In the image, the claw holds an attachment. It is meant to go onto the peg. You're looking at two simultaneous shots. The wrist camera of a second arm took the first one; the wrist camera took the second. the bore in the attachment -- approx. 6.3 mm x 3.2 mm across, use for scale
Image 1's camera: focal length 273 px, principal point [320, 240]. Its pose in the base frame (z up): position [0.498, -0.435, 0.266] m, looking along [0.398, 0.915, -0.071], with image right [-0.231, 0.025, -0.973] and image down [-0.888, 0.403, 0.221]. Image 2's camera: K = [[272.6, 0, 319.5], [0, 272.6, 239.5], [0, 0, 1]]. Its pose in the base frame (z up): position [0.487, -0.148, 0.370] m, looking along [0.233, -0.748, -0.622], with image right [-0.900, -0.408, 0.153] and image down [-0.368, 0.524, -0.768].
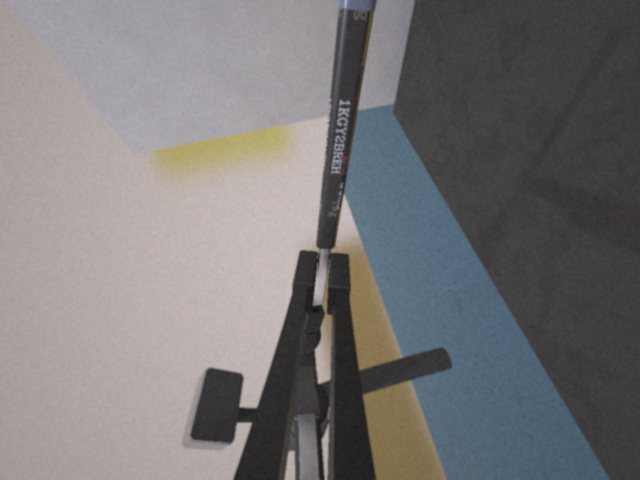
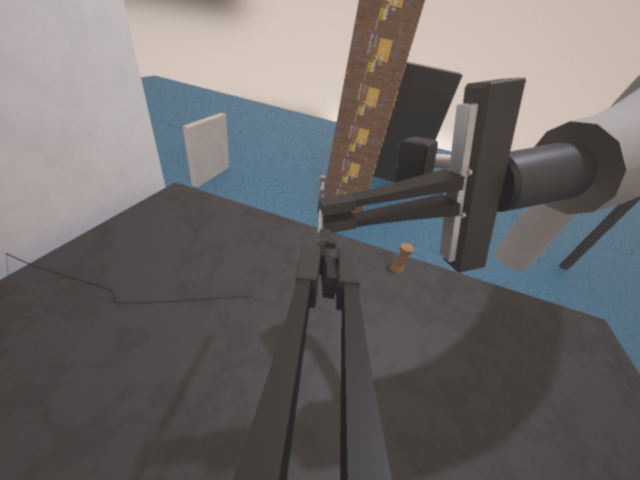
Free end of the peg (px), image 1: [318, 302]
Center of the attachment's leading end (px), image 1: [315, 310]
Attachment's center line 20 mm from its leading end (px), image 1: [309, 329]
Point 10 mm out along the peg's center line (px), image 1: [316, 312]
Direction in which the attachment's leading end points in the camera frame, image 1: [0.19, -0.76, -0.62]
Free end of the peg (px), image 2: [319, 236]
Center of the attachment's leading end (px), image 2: [323, 236]
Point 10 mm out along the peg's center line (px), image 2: [319, 243]
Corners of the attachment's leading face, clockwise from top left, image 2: [319, 228], [331, 230], [327, 245], [316, 243]
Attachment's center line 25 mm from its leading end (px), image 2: [326, 253]
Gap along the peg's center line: 3.7 mm
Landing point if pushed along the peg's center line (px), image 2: [323, 234]
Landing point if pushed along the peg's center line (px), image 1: [315, 306]

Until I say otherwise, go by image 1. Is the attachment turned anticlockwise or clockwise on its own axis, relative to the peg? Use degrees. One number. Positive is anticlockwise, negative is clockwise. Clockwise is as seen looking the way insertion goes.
-9

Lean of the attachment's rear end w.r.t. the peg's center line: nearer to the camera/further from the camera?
Nearer

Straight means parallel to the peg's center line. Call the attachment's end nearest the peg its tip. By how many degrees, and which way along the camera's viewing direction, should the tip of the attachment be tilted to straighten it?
5° toward the camera

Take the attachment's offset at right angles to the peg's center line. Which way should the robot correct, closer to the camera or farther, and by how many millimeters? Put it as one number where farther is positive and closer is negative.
+2.8 mm

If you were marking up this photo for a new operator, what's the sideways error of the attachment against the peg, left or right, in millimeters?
Left, 0.9 mm

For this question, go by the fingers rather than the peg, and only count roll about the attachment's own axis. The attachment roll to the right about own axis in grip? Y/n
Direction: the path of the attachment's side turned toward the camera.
Yes

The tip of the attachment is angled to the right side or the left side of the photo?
It is angled to the right side.

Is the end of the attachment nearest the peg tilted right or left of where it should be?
right

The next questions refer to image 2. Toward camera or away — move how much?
1.4 mm away from the camera.

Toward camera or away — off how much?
1.4 mm toward the camera.
